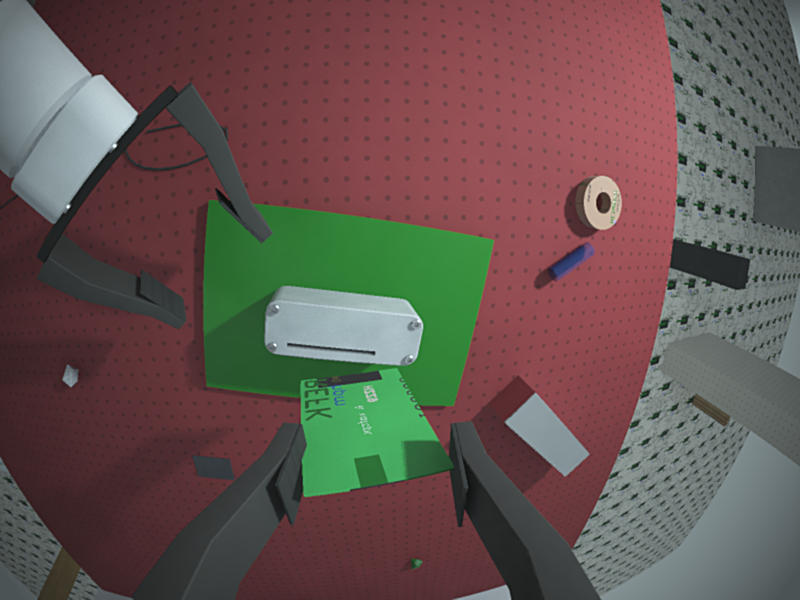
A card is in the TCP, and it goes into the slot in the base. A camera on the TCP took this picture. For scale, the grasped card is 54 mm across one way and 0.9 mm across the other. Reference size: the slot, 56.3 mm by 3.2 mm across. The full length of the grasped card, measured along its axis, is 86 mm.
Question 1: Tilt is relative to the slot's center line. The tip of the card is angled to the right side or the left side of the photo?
It is angled to the left side.
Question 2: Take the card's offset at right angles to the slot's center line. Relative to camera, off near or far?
Far
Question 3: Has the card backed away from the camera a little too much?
Yes
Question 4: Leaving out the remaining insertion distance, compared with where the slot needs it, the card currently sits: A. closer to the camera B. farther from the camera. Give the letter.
B
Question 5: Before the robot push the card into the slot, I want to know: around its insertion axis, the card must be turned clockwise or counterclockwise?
Clockwise
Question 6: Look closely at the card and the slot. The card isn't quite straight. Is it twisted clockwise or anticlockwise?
anticlockwise
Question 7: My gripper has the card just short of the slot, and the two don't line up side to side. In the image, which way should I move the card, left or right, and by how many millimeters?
Left, 9.5 mm
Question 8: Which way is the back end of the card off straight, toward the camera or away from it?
Toward the camera, by 2°.
